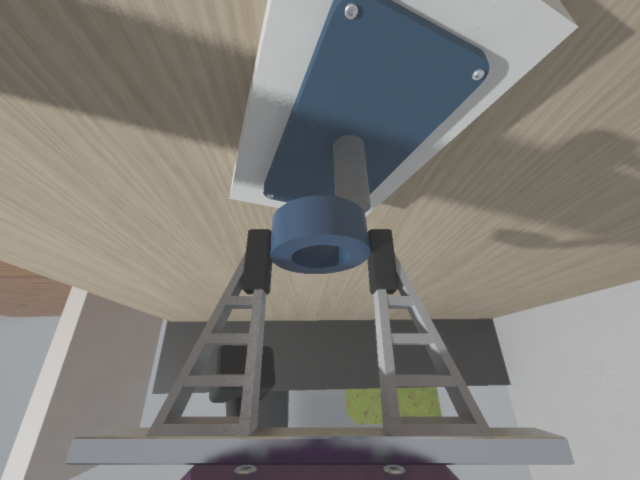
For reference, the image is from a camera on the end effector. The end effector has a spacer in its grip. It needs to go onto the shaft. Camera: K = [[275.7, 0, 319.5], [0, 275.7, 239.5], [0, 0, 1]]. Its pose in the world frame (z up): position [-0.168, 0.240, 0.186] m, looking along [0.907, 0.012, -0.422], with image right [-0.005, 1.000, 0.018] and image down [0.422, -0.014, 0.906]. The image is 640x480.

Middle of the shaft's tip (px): x=353, y=207
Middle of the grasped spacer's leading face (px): x=318, y=222
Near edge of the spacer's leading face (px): x=313, y=194
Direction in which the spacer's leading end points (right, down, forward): [-0.05, -0.89, 0.44]

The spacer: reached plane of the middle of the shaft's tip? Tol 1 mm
No
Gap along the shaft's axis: 22.1 mm
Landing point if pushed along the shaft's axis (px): x=318, y=173
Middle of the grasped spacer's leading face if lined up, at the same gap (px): x=356, y=249

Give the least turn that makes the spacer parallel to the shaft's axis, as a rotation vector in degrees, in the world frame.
[2, 1, 0]

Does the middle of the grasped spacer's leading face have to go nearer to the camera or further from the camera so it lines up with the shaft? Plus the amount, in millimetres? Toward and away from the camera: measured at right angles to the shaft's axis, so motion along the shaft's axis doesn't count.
27.9 mm further

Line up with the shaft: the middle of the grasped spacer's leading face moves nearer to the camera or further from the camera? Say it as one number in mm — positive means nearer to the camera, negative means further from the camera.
-27.9

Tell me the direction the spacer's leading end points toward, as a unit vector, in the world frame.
[0.03, -0.03, -1.00]

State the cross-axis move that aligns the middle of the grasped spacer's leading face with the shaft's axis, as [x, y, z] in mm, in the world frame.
[26.4, 17.3, 0.0]

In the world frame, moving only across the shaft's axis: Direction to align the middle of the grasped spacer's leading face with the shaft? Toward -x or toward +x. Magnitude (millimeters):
26.4 mm +x

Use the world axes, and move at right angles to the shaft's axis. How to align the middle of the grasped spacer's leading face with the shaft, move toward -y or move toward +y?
+y

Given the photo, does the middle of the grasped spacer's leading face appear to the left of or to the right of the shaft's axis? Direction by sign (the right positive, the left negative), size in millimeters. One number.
-14.8

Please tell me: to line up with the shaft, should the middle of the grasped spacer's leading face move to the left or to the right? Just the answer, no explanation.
Right

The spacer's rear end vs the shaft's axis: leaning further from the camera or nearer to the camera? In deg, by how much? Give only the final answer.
1 deg nearer
